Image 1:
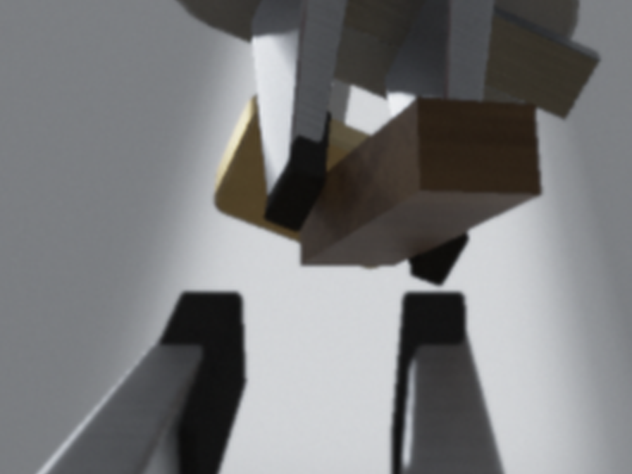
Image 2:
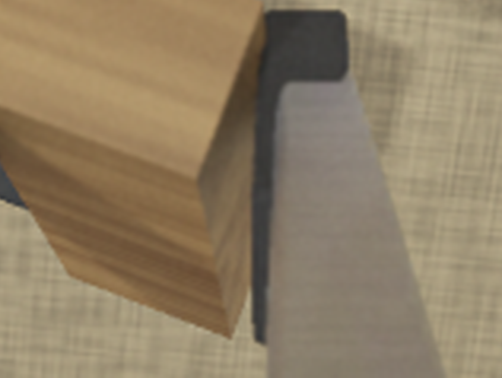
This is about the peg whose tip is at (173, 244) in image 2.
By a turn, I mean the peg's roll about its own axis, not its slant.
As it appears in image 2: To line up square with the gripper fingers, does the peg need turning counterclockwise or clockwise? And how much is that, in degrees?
Counterclockwise, 20°
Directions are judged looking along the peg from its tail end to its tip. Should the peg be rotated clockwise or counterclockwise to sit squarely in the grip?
Counterclockwise
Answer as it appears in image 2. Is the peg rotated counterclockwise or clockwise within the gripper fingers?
Clockwise
